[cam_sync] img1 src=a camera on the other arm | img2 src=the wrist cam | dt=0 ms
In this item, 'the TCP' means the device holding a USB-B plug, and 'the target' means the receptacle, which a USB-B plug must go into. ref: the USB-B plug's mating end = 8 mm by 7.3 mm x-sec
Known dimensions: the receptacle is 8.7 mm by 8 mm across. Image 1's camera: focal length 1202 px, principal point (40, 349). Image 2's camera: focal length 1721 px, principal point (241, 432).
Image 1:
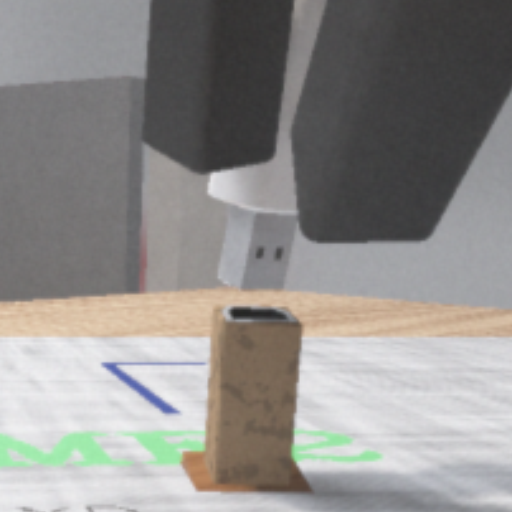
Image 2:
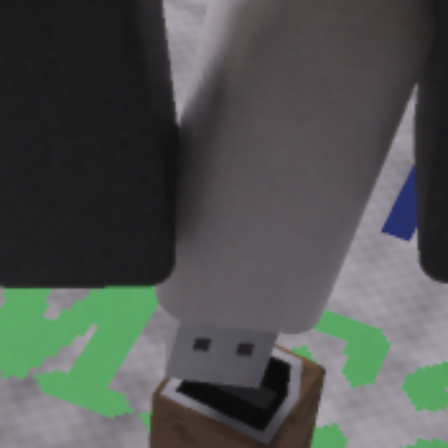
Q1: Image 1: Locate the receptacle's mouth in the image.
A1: (256, 313)
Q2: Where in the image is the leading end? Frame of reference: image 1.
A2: (246, 284)
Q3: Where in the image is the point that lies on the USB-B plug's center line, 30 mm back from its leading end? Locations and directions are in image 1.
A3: (287, 80)
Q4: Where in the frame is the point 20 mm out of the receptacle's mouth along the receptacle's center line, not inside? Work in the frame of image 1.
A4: (266, 182)
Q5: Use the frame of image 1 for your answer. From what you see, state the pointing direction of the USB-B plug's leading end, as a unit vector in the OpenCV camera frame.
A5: [-0.15, 0.95, 0.28]
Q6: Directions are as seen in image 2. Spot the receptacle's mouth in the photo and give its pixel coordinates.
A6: (240, 380)
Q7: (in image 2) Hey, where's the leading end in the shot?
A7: (211, 348)
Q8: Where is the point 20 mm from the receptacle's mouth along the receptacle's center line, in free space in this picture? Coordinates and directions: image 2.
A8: (260, 226)
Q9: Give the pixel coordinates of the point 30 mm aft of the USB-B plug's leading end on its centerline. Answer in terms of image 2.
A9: (287, 112)
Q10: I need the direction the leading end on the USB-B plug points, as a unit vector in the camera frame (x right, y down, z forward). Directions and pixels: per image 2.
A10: [-0.19, 0.51, 0.84]
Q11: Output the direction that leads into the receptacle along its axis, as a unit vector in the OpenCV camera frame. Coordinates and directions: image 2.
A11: [-0.08, 0.58, 0.81]
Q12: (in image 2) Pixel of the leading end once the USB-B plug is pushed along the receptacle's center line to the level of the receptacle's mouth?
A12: (207, 384)
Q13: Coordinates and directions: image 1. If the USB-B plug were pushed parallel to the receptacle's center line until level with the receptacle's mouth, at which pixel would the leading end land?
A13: (244, 316)
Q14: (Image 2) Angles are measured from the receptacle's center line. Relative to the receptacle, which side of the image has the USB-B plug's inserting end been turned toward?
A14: Left
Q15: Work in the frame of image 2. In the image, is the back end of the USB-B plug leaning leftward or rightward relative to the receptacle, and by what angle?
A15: Rightward, 7°
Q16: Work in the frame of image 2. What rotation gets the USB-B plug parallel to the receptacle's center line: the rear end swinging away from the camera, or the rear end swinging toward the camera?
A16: Away
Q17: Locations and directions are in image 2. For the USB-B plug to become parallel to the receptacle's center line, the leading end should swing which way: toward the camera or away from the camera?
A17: Toward
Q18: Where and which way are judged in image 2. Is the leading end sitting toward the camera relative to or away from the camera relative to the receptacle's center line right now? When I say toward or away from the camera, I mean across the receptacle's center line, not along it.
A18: Toward
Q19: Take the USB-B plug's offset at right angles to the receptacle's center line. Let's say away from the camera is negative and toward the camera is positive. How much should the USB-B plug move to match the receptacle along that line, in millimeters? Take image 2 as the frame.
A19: -0.8 mm
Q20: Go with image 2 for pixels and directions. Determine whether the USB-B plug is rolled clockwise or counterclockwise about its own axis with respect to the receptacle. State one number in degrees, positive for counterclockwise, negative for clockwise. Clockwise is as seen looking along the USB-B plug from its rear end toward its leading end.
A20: 28
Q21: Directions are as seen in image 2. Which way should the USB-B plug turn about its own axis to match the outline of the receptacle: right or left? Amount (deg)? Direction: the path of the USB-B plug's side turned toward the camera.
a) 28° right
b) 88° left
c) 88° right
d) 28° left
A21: d
